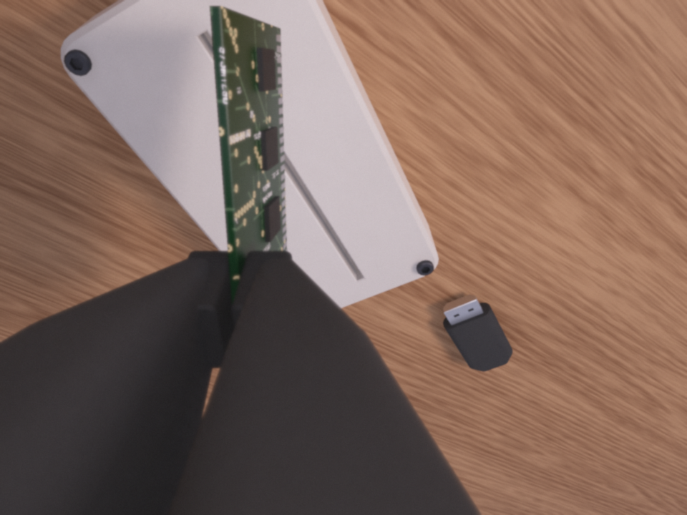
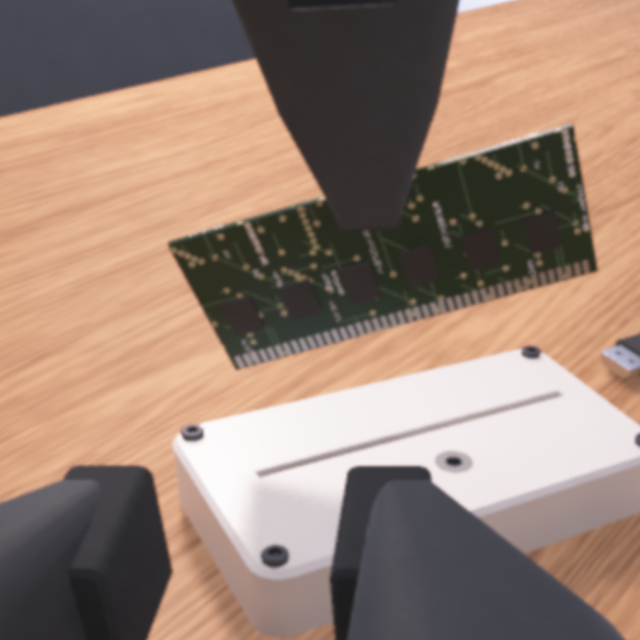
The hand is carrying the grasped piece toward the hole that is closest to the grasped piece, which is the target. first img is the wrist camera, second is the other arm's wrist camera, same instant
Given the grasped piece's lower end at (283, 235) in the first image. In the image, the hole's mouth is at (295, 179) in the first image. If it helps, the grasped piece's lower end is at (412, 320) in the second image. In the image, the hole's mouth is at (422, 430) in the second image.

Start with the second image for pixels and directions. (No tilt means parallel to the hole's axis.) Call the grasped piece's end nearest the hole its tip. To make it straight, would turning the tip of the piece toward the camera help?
Yes

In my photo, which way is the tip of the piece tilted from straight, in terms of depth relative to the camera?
Away from the camera

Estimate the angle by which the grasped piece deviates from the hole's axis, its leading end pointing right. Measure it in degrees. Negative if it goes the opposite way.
18

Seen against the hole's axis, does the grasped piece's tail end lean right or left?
Left

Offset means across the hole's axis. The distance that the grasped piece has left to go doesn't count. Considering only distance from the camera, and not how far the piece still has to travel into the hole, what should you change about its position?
Move it farther from the camera

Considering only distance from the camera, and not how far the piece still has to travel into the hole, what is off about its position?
It is too close to the camera

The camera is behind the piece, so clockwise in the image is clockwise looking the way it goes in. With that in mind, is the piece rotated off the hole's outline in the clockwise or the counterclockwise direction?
It's rotated off in the clockwise direction.

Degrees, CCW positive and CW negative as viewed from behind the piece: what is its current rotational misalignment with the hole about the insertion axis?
-26°

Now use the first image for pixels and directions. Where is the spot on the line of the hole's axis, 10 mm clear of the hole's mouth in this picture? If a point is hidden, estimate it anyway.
(295, 198)

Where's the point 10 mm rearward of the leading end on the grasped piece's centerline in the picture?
(273, 249)

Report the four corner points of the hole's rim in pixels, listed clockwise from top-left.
(199, 41), (209, 35), (362, 276), (355, 279)

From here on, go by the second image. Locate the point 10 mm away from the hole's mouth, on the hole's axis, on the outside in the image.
(424, 396)

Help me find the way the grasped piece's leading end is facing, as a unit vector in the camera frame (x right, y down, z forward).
[0.25, 0.66, 0.71]

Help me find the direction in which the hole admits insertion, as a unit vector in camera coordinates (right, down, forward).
[-0.07, 0.81, 0.59]

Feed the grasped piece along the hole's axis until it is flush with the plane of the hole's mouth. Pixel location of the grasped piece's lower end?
(406, 433)

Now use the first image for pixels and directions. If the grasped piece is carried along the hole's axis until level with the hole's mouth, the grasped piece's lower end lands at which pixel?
(288, 167)
